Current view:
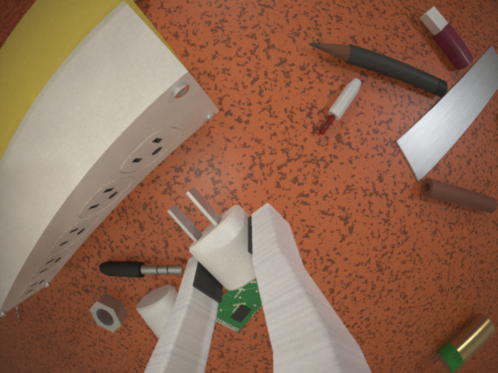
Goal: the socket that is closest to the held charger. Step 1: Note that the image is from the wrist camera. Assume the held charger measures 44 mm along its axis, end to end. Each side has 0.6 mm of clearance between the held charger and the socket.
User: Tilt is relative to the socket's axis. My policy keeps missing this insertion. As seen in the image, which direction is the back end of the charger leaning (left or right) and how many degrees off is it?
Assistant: Right, 2 degrees
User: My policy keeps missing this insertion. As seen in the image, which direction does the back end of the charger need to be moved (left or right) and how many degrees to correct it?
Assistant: Left, 2 degrees
